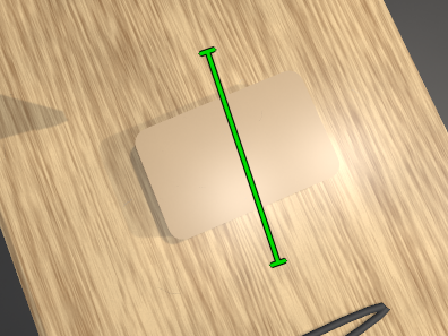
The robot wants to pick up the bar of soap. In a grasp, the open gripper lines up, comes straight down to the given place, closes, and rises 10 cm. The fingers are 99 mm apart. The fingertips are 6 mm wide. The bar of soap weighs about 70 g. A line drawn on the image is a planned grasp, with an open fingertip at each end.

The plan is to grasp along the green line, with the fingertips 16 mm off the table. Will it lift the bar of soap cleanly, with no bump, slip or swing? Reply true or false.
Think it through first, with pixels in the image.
Open fingertips: [207, 51] and [278, 262]
Way in: clear.
The fingers overlap it by 7 mm from their tips.
Width at the pads: 49 mm
Once gripped, the pads press on it about 5° from head-on.
Weight: about 70 g
Center of mass: [237, 156], 2 mm horizontally from the middle of where it's gripped
The pads can hold that.
Answer: true
